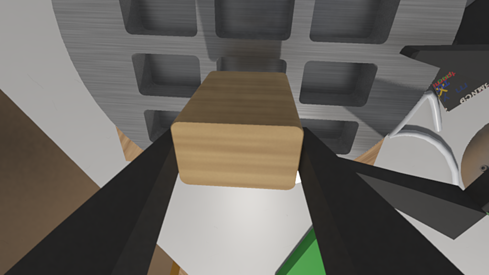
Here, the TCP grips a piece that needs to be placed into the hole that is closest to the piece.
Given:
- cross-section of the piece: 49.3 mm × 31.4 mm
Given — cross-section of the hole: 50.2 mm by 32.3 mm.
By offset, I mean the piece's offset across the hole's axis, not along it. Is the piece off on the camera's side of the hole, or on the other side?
the other side

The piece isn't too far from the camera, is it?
Yes, it is.
